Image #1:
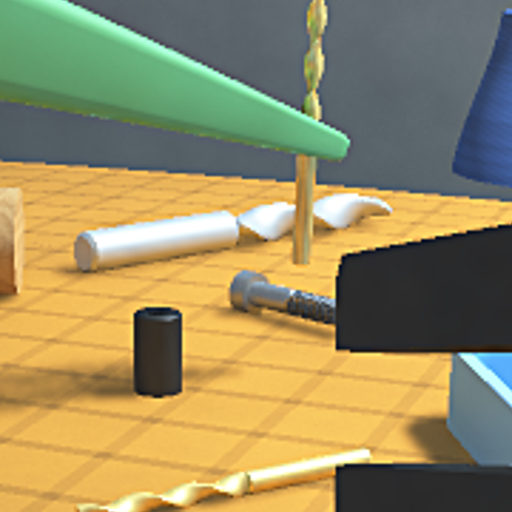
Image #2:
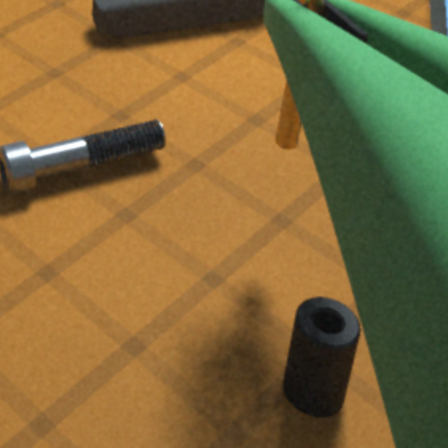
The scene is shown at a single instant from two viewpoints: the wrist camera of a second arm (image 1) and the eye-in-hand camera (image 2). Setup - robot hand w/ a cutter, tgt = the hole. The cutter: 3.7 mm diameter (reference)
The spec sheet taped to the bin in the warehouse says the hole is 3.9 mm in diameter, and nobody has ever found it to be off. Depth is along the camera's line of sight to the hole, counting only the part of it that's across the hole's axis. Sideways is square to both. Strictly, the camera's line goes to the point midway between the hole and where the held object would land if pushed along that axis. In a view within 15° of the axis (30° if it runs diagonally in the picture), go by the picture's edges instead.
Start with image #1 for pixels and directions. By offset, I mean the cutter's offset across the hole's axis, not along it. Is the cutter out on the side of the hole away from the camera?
Yes

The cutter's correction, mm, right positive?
-26.8 mm

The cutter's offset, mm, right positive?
26.8 mm

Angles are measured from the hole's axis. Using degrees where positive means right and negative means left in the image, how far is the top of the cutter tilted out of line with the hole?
1.7°

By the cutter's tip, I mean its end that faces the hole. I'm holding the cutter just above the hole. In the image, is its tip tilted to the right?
No
